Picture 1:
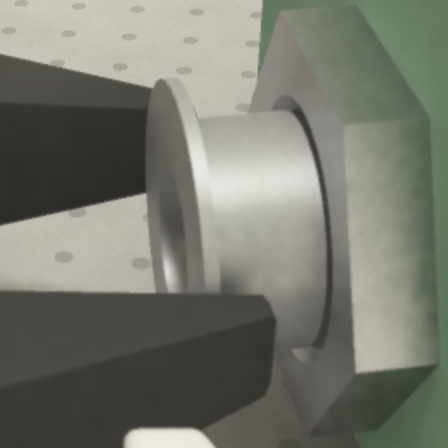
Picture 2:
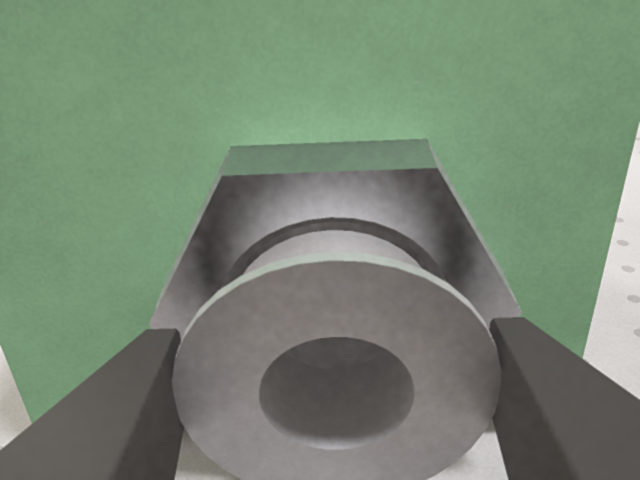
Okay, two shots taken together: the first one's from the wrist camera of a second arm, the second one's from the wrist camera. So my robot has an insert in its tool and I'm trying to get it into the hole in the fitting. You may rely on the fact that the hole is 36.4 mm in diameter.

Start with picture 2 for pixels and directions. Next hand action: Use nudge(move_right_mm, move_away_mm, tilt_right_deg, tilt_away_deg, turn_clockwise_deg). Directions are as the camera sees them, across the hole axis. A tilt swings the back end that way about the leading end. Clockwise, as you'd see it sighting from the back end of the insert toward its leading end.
nudge(0.1, 0.1, 0, 0, 0)
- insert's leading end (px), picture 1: (292, 229)
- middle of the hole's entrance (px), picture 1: (293, 230)
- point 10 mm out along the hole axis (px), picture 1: (227, 237)
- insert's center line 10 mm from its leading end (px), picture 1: (226, 236)
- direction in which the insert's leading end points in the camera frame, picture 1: [0.99, -0.10, 0.07]
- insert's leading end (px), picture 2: (333, 319)
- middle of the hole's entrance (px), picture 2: (334, 319)
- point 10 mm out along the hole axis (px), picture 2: (335, 358)
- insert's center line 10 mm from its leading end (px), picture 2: (335, 358)
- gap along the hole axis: 0.2 mm
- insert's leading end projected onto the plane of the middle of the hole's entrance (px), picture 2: (333, 318)
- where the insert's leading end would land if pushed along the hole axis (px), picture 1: (293, 229)
